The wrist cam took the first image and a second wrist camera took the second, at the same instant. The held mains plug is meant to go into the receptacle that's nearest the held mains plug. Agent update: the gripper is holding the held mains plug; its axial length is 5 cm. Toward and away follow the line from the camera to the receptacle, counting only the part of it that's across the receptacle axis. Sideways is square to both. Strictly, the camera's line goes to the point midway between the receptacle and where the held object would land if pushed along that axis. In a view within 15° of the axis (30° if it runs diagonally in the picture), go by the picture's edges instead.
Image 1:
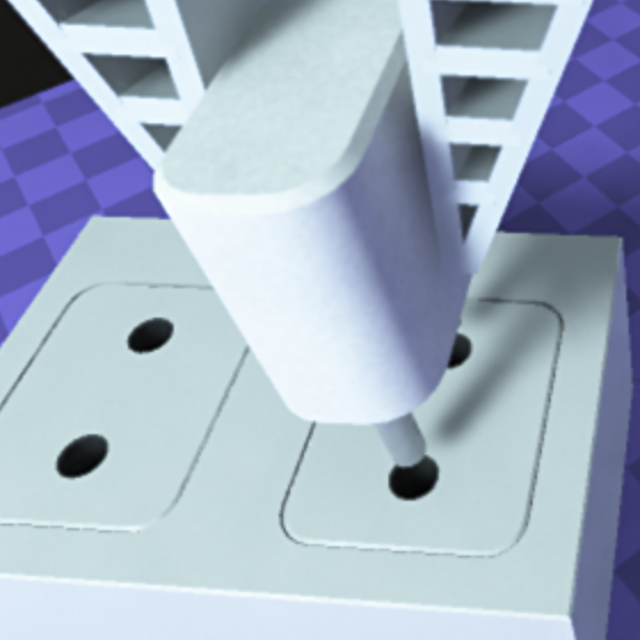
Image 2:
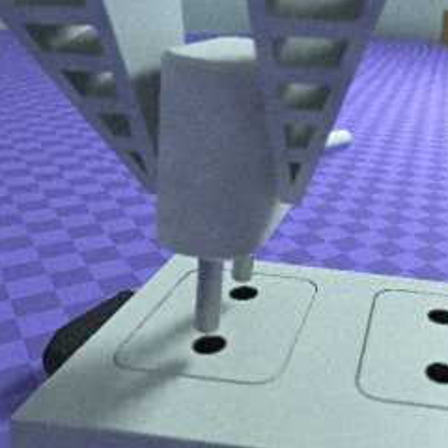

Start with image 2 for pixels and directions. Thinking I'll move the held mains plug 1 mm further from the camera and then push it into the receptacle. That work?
Not yet. Swing the held mains plug's upper end 3 degrees to the left, pivoting on its tip. Then make that move, and guide it straight in.
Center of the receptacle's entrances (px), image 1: (432, 410)
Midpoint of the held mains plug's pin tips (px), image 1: (429, 386)
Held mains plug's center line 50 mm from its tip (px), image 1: (298, 74)
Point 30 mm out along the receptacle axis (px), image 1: (381, 257)
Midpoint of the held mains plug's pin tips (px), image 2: (225, 301)
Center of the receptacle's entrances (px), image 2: (227, 316)
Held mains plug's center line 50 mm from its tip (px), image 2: (243, 49)
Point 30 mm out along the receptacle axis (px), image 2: (229, 175)
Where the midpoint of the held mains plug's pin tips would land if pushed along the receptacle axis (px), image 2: (225, 319)
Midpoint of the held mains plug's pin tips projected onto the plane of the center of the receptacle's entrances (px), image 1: (434, 403)

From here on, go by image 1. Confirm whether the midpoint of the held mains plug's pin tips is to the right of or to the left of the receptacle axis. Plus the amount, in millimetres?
Right, 1 mm

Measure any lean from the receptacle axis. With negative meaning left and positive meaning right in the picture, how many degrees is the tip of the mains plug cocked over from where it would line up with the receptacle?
3°

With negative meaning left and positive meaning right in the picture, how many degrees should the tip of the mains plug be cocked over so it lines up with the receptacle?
-3°
